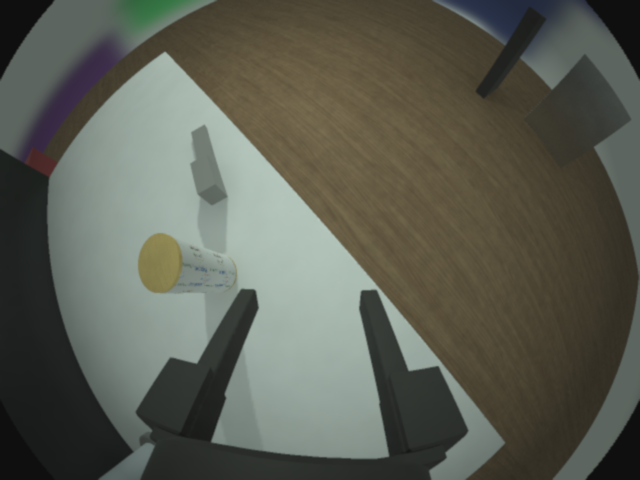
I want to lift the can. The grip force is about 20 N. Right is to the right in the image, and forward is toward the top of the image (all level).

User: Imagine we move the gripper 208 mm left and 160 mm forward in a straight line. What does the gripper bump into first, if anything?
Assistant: Nothing
